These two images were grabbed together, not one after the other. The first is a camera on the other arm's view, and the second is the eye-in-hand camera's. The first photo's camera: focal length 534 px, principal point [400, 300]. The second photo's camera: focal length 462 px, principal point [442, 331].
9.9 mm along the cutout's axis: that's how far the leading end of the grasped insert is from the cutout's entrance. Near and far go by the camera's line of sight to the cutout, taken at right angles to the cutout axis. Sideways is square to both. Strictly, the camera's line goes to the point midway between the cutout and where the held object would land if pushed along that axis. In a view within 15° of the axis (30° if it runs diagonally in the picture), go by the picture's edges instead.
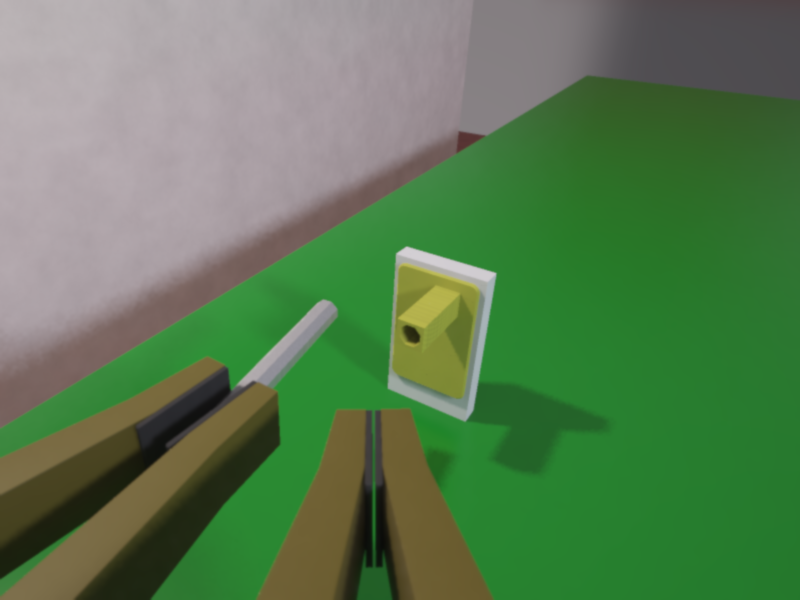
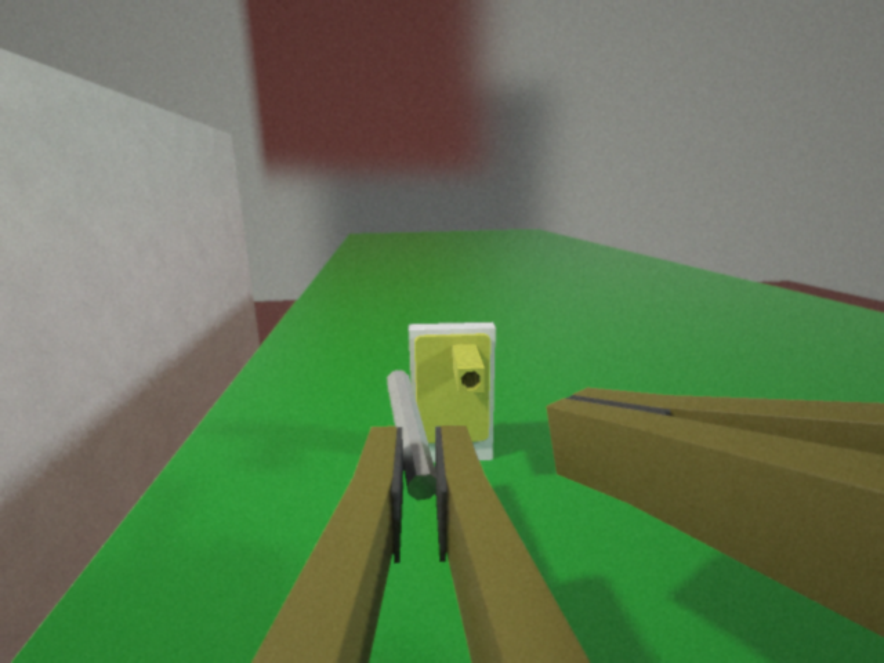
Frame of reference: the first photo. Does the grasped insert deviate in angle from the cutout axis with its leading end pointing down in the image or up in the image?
up

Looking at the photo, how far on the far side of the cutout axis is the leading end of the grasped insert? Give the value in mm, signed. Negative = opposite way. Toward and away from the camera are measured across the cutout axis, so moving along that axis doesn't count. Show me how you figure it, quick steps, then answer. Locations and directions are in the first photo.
The first photo: leading end at [327, 310], cutout at [409, 335]
The second photo: leading end at [398, 380], cutout at [471, 380]
Let g be the gap along the axis, d the offset away from the first photo's camera, and s the offset downward in the first photo
s ≈ -27.1 mm
In the first photo it looks 15.9 mm out along the axis: 0.67 g + 0.74 d + 0.07 s = 15.9
In the second photo it looks -28.3 mm across the axis (right is positive): -0.81 d + 0.59 s = -28.3
Solving: g = 9.8 mm, d = 15.2 mm
=> 15.2

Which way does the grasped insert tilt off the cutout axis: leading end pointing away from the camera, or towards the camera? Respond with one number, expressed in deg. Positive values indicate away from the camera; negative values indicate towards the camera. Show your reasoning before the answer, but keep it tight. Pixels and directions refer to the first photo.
If it were straight, the grasped insert would be seen about 47° from end-on
It's seen about 44° from end-on
Its rear end leans 47 - 44 = 3° towards the camera, so its leading end points away from the camera
=> 3
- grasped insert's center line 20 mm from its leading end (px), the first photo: [299, 339]
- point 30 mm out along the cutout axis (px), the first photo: [365, 377]
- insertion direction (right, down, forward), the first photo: [0.50, -0.41, 0.76]
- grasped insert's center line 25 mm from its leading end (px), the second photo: [405, 411]
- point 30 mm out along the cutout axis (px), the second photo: [480, 412]
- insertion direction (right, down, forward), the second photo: [-0.05, -0.29, 0.96]
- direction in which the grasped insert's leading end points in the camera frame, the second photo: [-0.19, -0.34, 0.92]
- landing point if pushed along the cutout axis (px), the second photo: [399, 371]
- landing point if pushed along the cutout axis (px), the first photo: [342, 299]
